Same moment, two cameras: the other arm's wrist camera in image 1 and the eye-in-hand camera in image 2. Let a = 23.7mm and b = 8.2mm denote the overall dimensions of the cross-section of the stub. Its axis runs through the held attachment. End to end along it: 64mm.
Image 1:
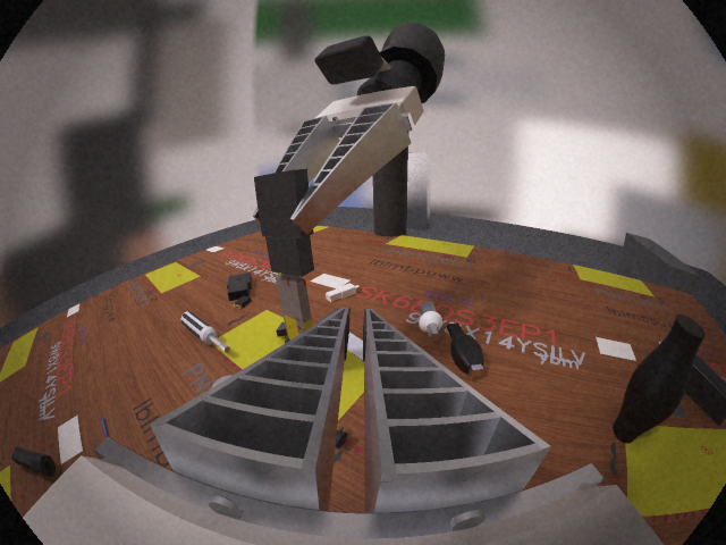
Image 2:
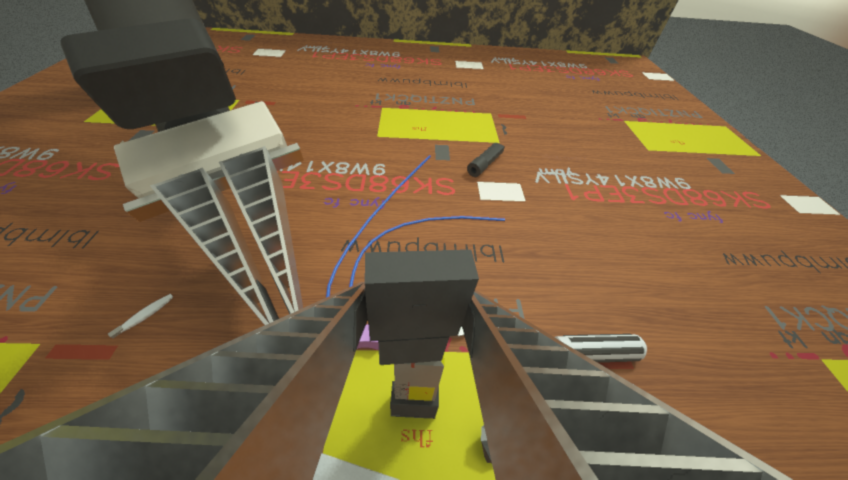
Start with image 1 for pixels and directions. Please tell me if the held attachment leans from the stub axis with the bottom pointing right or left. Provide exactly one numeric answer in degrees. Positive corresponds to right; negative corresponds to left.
1

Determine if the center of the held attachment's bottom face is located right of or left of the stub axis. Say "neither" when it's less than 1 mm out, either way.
Right

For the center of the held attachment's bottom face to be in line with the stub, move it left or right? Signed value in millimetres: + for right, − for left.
-2.5

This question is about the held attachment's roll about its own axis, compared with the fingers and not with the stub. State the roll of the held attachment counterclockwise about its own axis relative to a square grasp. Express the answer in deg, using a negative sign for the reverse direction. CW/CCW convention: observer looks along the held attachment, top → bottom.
8

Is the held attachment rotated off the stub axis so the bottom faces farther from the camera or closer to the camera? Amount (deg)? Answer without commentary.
Closer, 1°

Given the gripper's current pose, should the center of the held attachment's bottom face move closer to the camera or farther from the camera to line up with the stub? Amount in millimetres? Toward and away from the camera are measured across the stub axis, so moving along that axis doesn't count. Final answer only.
Farther, 4.0 mm

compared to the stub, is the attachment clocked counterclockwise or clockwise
counterclockwise
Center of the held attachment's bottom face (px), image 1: [292, 270]
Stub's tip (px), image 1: [289, 275]
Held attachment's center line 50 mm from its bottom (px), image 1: [281, 195]
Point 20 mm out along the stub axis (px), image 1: [285, 247]
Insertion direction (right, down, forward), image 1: [0.04, 0.92, 0.39]
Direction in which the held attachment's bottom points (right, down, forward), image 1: [0.06, 0.93, 0.37]
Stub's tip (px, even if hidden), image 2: [419, 354]
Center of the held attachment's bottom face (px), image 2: [410, 349]
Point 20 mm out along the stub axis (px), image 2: [422, 335]
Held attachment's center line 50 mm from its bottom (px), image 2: [417, 290]
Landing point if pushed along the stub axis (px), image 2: [409, 353]
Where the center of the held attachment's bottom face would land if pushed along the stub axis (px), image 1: [293, 276]
